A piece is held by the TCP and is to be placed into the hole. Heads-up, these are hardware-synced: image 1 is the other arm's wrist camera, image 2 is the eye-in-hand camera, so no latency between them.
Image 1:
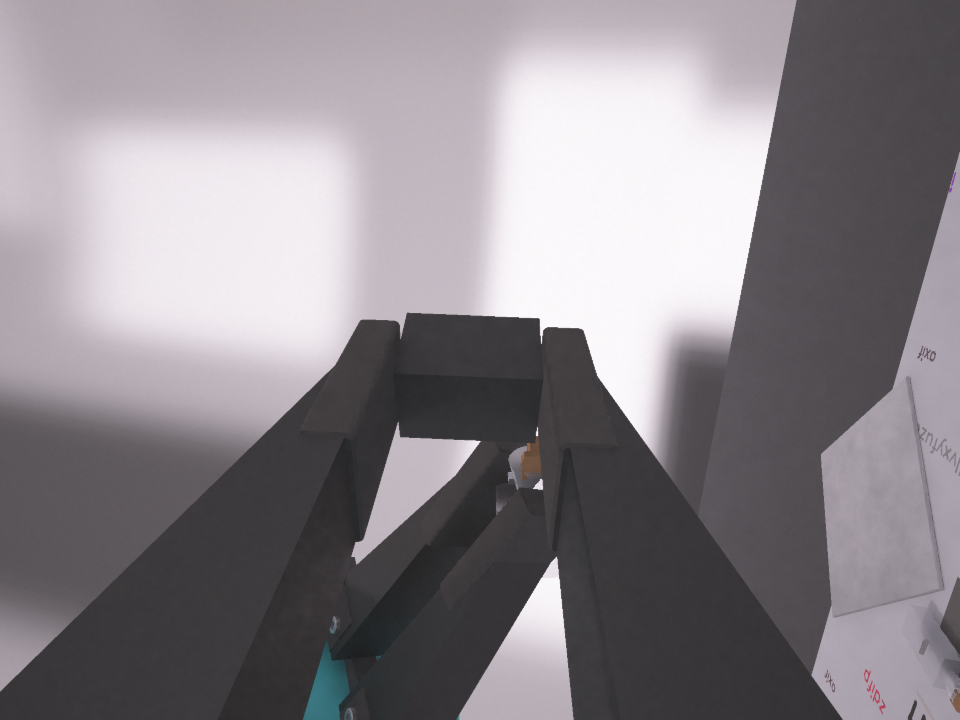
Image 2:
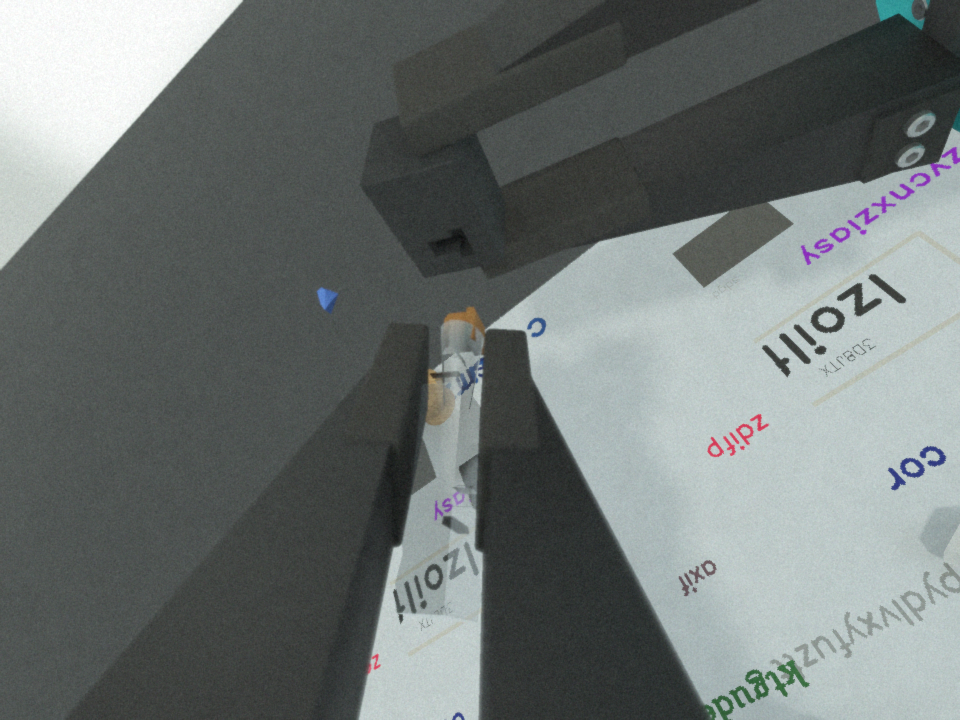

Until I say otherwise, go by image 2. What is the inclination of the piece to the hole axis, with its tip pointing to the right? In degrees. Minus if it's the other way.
0
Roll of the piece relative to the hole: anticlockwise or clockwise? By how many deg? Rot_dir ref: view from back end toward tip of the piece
Clockwise, 4°
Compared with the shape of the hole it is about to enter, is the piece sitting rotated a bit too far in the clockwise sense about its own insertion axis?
Yes
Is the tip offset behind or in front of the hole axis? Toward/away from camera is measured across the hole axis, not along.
Behind
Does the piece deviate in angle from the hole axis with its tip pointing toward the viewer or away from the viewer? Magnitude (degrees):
Toward, 3°
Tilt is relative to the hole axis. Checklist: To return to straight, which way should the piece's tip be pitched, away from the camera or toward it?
The tip should be pitched 3° away from the camera.
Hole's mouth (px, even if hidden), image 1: (495, 411)
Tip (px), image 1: (536, 445)
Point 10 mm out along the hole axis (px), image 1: (494, 440)
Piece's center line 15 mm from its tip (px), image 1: (534, 482)
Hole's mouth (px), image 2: (449, 245)
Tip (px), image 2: (464, 315)
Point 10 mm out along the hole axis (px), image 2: (446, 283)
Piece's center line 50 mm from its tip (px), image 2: (444, 560)
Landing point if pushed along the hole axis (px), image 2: (467, 274)
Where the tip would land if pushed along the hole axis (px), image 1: (540, 413)
